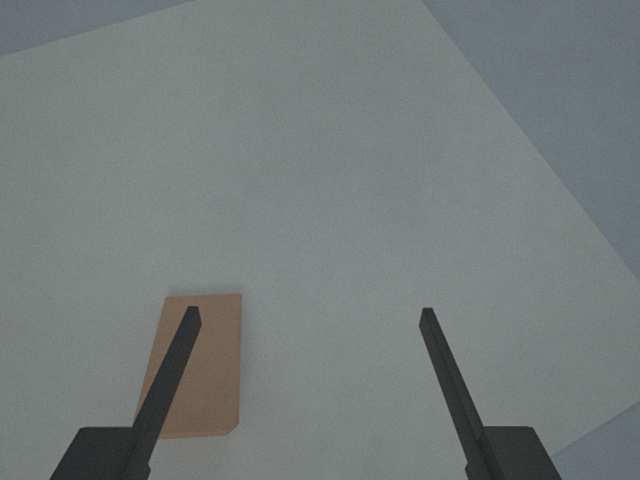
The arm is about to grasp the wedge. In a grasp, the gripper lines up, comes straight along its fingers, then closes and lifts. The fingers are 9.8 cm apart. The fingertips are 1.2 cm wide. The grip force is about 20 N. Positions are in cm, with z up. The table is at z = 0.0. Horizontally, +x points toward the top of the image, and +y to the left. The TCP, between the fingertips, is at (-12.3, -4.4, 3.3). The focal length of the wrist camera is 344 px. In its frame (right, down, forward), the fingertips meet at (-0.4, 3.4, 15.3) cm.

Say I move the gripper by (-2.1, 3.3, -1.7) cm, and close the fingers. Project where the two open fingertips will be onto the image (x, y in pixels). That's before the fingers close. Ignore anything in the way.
(134, 365) and (344, 366)

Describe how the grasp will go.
It's held firmly, and lifts cleanly.

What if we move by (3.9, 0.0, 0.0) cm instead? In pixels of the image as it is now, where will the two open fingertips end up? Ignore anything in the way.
(209, 233) and (412, 235)

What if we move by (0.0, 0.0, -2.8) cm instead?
(217, 322) and (405, 323)

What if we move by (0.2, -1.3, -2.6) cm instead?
(241, 317) and (430, 318)
